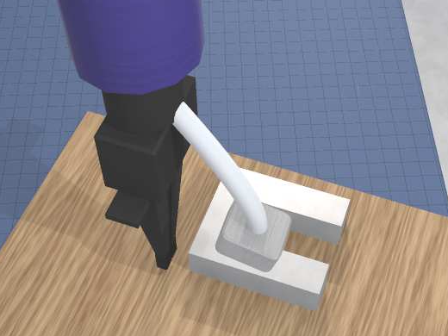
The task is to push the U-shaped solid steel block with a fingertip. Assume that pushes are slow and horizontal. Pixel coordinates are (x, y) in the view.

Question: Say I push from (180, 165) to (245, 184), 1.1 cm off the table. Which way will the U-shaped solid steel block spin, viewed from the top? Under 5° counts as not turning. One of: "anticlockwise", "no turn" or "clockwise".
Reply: clockwise

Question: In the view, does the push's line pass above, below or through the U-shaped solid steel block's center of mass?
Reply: Above it

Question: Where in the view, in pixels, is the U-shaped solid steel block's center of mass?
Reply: (263, 233)
